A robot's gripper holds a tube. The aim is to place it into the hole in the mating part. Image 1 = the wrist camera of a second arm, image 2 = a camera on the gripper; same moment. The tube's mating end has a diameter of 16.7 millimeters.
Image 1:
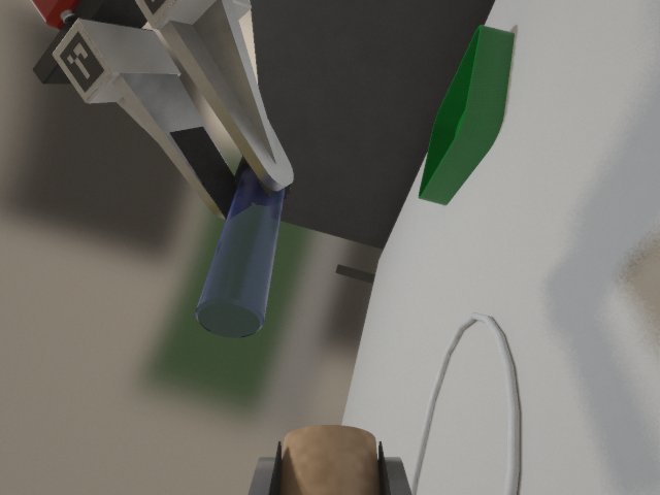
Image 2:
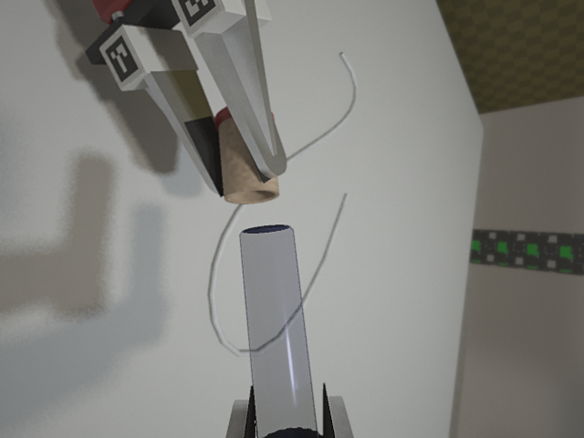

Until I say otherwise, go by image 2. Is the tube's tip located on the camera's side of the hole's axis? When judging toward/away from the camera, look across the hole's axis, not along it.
Yes

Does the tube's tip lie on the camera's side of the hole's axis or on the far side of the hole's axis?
Camera's side
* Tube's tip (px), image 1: (229, 321)
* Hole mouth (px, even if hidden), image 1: (330, 441)
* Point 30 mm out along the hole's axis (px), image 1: (330, 337)
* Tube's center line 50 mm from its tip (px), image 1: (258, 200)
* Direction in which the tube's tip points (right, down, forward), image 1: [0.00, 0.70, -0.72]
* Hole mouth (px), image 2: (252, 197)
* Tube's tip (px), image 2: (266, 229)
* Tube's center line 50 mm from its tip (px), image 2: (284, 406)
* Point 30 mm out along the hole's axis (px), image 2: (259, 267)
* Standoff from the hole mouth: 19.6 mm
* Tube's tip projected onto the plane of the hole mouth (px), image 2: (260, 168)
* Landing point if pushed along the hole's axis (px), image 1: (209, 402)
